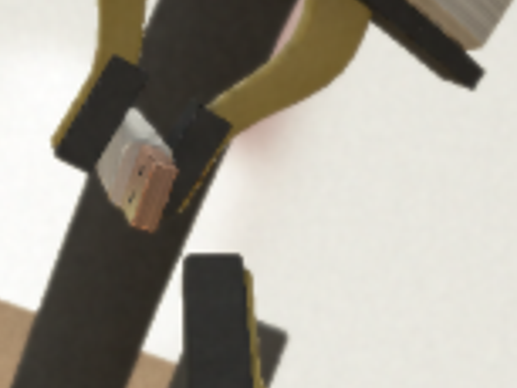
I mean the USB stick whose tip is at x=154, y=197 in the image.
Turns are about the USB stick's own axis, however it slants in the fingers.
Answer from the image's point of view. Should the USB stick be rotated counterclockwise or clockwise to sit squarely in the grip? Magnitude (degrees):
Clockwise, 12°
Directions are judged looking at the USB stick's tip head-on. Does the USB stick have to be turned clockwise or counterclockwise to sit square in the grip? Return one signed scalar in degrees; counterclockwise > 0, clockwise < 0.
-12
